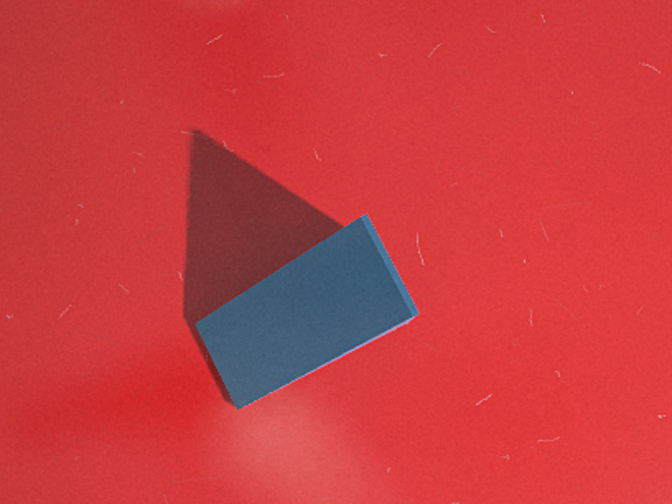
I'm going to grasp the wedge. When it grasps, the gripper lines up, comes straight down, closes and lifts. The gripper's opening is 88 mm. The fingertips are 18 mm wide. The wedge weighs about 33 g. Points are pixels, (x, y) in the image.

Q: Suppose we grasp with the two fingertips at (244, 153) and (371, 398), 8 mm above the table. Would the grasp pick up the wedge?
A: Yes
